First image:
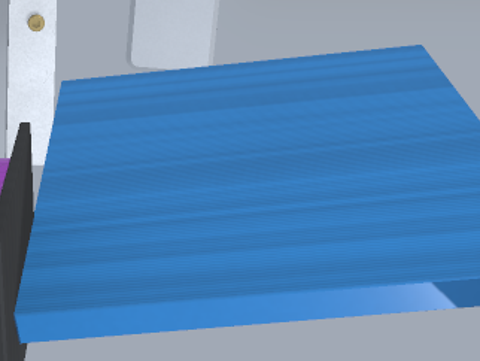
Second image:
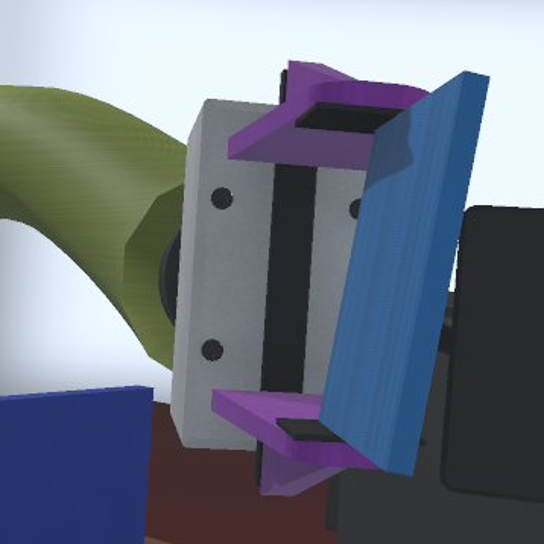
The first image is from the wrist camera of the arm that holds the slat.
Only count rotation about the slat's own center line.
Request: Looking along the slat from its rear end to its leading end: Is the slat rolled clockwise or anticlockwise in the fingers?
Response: anticlockwise
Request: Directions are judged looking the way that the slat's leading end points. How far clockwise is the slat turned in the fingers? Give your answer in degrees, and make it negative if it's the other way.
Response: -7
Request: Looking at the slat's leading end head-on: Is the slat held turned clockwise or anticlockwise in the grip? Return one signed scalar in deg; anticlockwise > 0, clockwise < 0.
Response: -7
